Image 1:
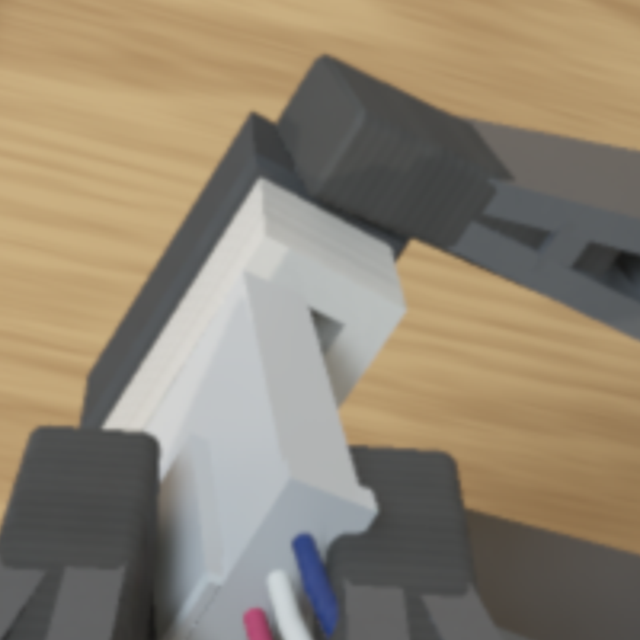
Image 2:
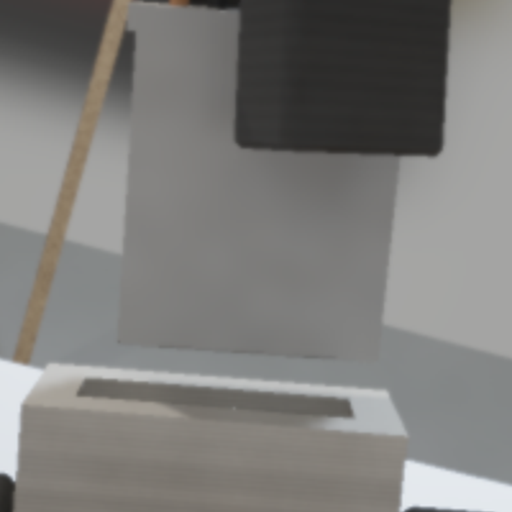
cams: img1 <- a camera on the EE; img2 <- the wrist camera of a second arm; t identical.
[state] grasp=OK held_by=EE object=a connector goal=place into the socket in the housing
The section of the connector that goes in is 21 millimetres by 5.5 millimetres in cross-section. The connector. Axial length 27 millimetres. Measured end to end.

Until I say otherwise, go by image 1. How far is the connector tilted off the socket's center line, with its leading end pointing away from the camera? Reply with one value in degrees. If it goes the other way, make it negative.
-3
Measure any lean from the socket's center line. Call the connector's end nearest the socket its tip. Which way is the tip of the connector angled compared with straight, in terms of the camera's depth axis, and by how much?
Toward the camera, 3°
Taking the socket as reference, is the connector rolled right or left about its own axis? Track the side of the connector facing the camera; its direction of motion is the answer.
Left
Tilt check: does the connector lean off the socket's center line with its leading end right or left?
Left
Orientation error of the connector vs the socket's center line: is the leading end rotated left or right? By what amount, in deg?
Left, 5 degrees
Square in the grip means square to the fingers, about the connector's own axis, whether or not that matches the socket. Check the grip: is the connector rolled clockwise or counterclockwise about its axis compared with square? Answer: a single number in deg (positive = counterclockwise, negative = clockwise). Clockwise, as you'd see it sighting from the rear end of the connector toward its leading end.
-25
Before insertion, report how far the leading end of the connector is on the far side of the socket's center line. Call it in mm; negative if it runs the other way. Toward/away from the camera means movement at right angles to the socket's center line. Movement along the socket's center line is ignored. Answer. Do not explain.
-4.2
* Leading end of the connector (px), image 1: [208, 389]
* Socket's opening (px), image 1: [244, 412]
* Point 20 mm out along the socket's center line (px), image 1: [249, 567]
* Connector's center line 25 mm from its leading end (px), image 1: [239, 612]
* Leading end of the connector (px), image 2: [246, 344]
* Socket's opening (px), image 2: [216, 397]
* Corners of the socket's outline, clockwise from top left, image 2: [85, 376], [348, 398], [355, 418], [74, 395]
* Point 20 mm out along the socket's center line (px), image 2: [236, 144]
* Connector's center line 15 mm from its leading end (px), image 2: [262, 165]
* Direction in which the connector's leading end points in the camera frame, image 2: [-0.08, 0.98, 0.20]
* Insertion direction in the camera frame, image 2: [-0.08, 0.99, 0.10]
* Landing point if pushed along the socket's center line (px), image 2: [243, 384]
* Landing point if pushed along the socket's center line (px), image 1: [208, 367]
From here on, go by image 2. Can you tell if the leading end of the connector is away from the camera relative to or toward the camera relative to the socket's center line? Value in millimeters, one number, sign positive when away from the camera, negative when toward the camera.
4.6
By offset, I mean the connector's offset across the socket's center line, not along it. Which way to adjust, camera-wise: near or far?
Near.
